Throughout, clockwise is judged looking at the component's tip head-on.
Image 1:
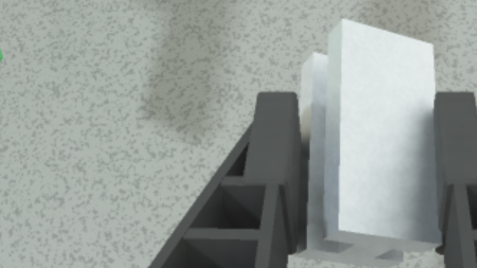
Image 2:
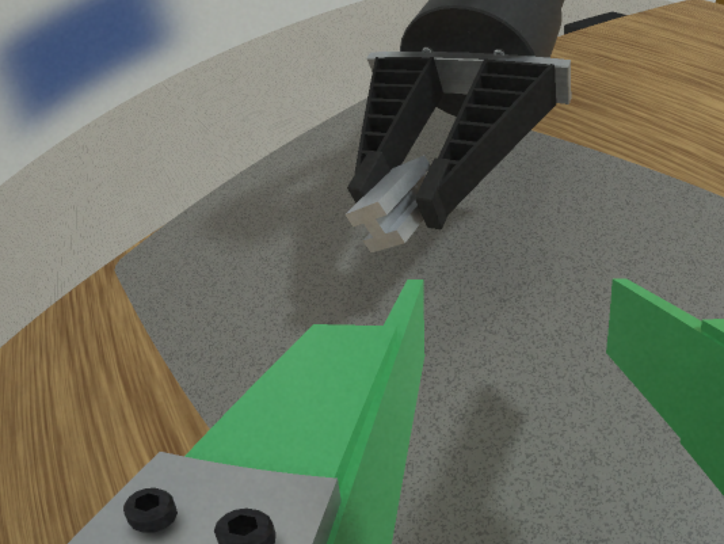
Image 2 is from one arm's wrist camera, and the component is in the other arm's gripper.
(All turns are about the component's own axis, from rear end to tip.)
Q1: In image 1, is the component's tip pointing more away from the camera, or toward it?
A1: Away
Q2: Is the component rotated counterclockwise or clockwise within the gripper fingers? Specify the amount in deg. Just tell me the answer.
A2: Counterclockwise, 27 degrees
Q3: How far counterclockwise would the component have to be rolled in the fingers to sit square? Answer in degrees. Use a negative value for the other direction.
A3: -27
